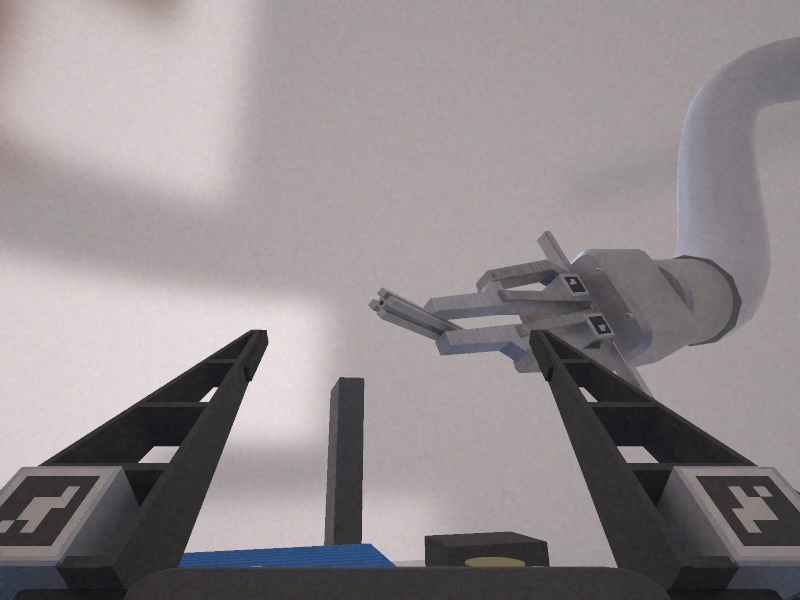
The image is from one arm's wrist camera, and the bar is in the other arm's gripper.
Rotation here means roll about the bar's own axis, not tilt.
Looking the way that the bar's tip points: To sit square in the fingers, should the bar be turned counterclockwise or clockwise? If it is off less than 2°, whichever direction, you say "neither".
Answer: Counterclockwise

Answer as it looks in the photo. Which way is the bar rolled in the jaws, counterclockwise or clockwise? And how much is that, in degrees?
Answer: 22.3° counterclockwise

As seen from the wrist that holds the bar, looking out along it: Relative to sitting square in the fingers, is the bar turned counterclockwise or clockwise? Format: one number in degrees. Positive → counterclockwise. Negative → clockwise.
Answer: -22.3

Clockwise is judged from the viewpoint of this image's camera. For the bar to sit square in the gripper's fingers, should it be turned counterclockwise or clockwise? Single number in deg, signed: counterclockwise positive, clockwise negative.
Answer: -22.3
